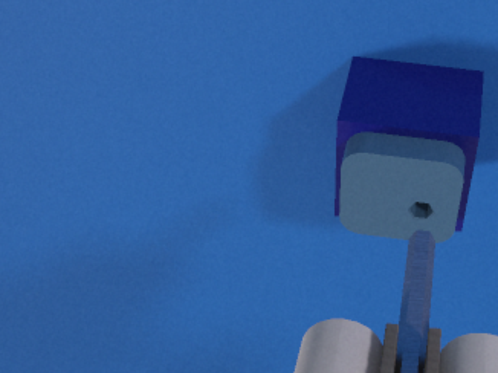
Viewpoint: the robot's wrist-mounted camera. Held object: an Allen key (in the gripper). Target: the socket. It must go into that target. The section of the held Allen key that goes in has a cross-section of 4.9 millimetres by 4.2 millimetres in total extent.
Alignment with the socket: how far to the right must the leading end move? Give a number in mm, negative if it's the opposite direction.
-0.9
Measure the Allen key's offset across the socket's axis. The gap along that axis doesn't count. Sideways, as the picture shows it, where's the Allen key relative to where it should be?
Too far right
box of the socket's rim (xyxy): [410, 203, 432, 219]
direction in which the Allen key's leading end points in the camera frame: [0.11, -0.62, 0.78]
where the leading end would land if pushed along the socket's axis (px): (435, 131)
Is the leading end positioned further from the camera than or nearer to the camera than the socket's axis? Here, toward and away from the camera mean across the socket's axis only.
nearer
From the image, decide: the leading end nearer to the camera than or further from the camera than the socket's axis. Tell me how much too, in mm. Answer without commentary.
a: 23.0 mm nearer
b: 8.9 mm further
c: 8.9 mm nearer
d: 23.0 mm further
a
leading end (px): (422, 239)
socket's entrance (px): (421, 211)
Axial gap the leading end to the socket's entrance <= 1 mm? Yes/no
no
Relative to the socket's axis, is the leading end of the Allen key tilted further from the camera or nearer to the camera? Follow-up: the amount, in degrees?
11° further
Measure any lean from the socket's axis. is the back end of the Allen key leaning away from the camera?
no
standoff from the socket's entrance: 31.5 mm
